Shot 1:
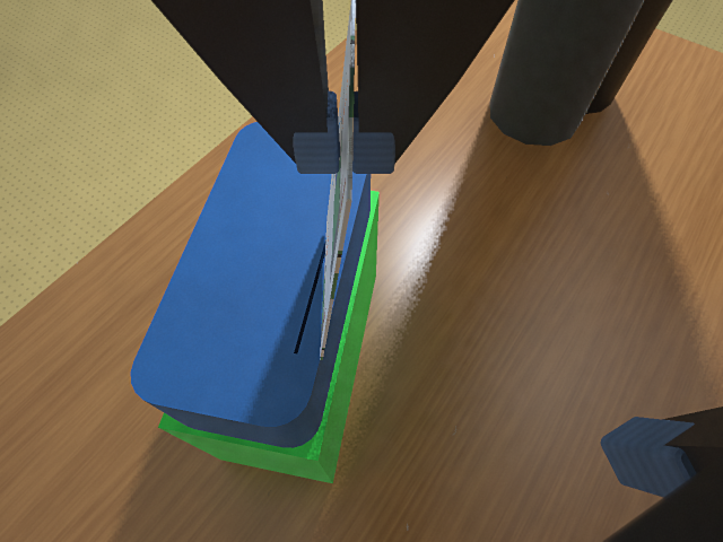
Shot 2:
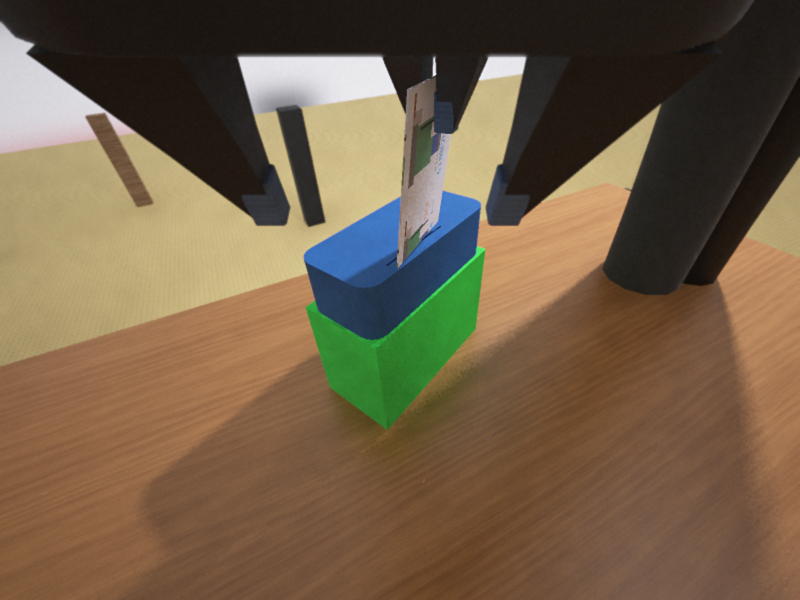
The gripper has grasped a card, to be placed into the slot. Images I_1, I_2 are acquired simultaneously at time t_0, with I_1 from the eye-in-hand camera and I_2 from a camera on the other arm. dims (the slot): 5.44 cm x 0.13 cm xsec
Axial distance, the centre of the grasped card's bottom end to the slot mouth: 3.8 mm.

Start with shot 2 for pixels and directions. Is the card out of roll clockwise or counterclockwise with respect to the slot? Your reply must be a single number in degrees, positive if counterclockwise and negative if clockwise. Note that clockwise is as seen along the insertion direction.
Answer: 11
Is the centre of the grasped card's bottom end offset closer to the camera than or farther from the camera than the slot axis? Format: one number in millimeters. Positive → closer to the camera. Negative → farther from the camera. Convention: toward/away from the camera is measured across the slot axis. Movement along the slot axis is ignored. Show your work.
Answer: Shot 2: tip at [418, 242], slot at [415, 244]
Shot 1: tip at [324, 284], slot at [315, 282]
Let g be the gap along the axis, d the offset away from shot 2's camera, and s the offset to the right in shot 2
s ≈ 2.0 mm
In shot 2 it looks 0.9 mm out along the axis: 0.85 g + 0.52 d = 0.9
In shot 1 it looks -1.5 mm out along the axis: 0.48 g + 0.85 d + 0.21 s = -1.5
Solving: g = 3.7 mm, d = -4.4 mm
Answer: 4.4
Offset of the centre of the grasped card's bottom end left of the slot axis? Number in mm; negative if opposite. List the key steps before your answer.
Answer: Tip at [418, 242], slot at [415, 244]
Gap along the axis ≈ 3.8 mm
Pushed straight in, it lands at [419, 248]
Its miss has a component of 3.3 px right
Scale that way ≈ 1.66 px/mm
Offset = 3.3 / 1.66 = 2.0 mm
Answer: -2.0
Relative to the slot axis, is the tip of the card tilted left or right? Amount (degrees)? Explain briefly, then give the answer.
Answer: Tip at [418, 242]
50 mm back along its center line: [428, 159]
If it were straight, that would be at [417, 155]
The difference has a component of 10.9 px right
At about 2.03 px/mm, that's 10.9 / 2.03 = 5.4 mm
Its rear end leans asin(5.4 / 50) = 6° that way, so its tip points left
Answer: left, 6°
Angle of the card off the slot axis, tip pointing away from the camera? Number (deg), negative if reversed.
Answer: 5
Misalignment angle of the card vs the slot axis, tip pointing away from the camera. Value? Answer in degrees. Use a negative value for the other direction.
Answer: 5
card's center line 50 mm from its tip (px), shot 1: [336, 197]
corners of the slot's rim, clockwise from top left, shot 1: [330, 222], [333, 223], [298, 351], [294, 350]
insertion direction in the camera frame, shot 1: [0.00, 0.49, 0.87]
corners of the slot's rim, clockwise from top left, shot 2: [386, 264], [439, 226], [440, 227], [388, 265]
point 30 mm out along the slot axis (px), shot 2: [414, 197]
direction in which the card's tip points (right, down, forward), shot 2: [-0.06, 0.70, 0.71]
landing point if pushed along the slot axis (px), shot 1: [325, 289]
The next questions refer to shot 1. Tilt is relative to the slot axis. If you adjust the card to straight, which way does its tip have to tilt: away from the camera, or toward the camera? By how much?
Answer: Toward the camera, 3 degrees
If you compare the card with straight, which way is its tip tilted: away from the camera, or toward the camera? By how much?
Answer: Away from the camera, 3 degrees
